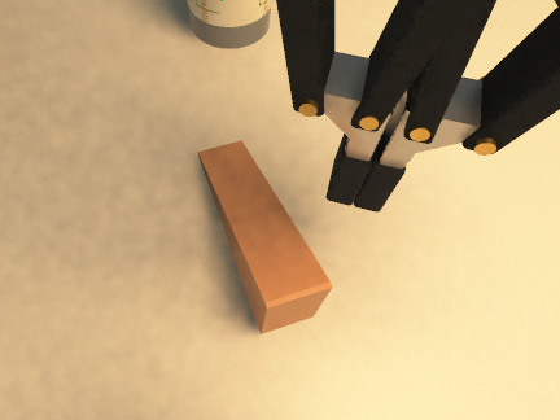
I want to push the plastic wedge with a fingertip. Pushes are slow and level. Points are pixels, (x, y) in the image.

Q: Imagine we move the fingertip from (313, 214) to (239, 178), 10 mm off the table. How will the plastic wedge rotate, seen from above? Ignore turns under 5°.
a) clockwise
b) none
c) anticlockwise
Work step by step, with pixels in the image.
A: In the image, it goes mostly left.
The center of mass is at (261, 241).
The push's line passes above the center of mass.
Pushing left, above the center of mass, turns it counterclockwise.
Answer: c
